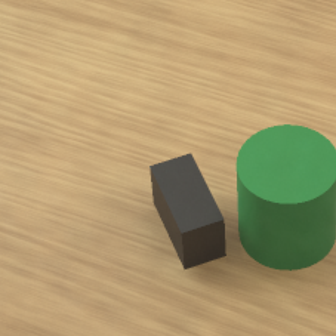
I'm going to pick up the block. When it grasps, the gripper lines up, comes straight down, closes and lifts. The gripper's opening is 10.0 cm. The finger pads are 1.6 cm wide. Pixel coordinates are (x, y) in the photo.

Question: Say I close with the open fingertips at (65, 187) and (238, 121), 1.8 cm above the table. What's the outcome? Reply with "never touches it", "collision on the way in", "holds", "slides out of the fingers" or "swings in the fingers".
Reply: never touches it
